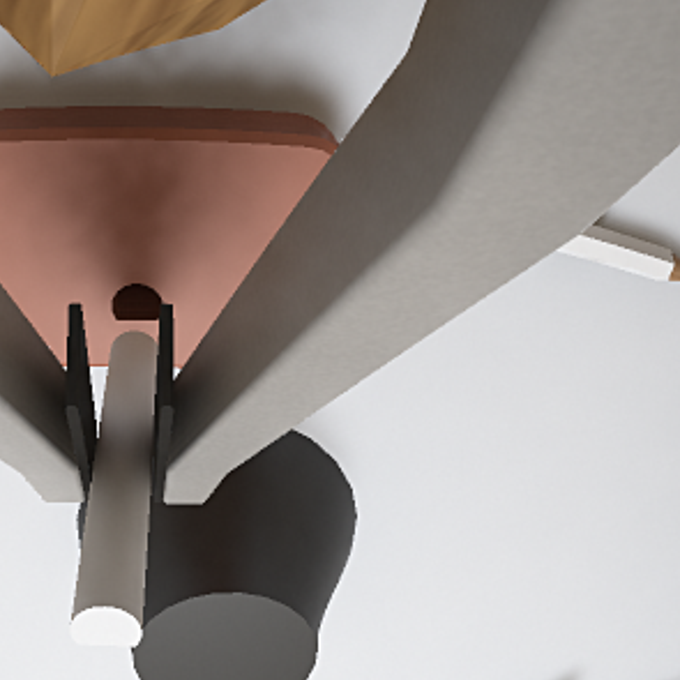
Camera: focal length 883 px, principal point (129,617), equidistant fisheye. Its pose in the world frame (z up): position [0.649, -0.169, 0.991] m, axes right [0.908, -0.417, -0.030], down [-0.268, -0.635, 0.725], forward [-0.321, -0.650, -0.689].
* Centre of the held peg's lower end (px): (134,351)
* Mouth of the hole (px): (137,306)
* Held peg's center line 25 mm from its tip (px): (126,426)
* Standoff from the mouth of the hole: 9.8 mm
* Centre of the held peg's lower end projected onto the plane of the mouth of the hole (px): (136,327)
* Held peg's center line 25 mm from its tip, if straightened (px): (130,427)
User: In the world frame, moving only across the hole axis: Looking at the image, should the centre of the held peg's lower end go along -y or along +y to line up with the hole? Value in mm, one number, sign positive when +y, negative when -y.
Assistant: 4.1
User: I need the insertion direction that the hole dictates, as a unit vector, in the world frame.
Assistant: [0.00, 0.00, -1.00]
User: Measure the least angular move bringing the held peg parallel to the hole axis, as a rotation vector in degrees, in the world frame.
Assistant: [1, 1, 0]
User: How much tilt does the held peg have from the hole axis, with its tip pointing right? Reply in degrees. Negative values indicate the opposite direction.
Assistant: 2
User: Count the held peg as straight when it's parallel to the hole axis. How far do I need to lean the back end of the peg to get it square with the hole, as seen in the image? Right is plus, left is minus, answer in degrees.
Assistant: 2°
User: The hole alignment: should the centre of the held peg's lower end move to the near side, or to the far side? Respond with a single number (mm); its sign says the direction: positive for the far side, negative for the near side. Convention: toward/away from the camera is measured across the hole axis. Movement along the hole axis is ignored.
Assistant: -4.6
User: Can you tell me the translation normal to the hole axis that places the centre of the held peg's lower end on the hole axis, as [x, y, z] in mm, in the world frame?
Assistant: [2.1, 4.1, 0.0]
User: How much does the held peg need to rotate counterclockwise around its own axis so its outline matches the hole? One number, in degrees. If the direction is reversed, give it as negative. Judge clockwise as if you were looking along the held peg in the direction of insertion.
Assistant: 0
